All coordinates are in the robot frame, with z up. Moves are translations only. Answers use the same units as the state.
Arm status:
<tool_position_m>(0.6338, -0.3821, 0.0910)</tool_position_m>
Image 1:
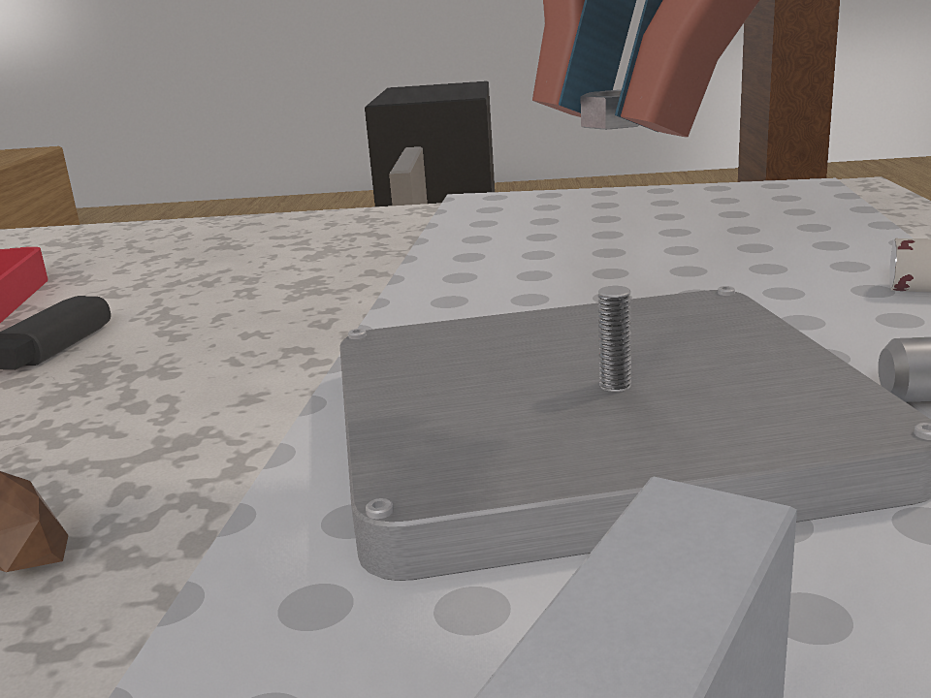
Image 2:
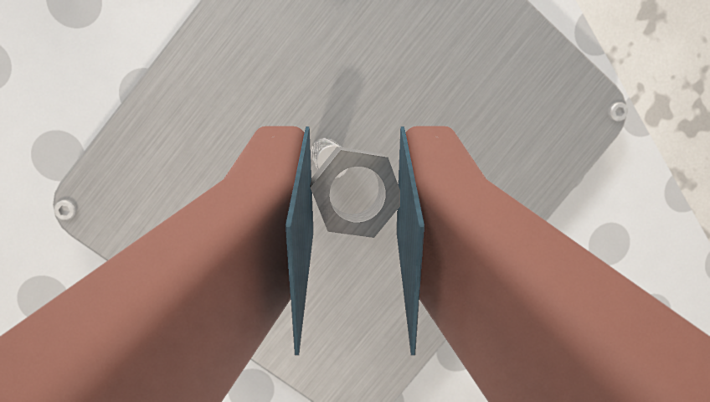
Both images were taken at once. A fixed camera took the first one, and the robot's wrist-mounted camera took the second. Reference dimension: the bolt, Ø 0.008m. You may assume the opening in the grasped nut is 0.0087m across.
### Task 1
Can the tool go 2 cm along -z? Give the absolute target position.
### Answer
(0.6338, -0.3821, 0.0710)
